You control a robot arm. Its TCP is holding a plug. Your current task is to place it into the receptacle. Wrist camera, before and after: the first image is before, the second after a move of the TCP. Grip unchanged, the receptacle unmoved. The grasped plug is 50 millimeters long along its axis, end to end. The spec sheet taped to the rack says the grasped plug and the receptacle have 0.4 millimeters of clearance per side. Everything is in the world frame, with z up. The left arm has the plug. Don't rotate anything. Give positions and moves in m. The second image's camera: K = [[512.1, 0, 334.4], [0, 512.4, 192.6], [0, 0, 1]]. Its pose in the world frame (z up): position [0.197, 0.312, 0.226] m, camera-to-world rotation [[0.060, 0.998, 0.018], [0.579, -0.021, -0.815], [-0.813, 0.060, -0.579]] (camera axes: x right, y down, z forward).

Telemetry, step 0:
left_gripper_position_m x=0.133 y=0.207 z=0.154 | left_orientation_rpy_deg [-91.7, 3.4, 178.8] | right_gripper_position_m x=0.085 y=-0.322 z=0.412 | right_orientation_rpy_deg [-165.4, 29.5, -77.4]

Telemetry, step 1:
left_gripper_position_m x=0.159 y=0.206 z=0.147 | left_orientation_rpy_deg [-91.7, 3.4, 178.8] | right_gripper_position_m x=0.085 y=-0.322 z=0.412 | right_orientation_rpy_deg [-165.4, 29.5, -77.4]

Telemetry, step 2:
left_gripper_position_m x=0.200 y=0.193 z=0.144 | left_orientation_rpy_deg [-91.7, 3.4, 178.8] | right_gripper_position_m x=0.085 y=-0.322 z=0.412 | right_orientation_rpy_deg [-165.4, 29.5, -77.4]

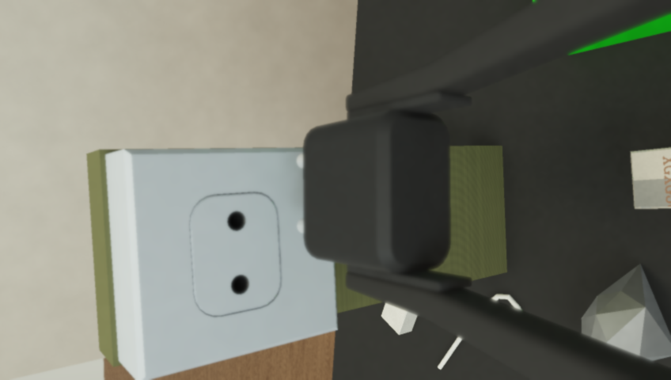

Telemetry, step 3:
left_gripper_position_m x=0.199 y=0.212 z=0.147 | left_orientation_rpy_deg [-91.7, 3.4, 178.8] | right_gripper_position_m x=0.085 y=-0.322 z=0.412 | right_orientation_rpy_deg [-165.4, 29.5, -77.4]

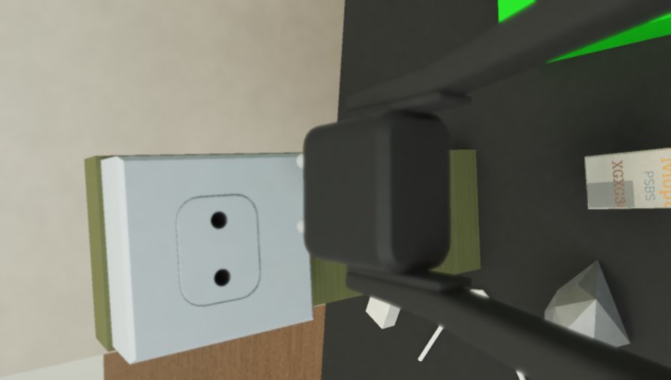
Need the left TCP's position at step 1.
x=0.159 y=0.206 z=0.147
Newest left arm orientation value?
[-91.7, 3.4, 178.8]
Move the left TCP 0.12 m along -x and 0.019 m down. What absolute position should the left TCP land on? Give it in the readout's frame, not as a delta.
x=0.079 y=0.212 z=0.128
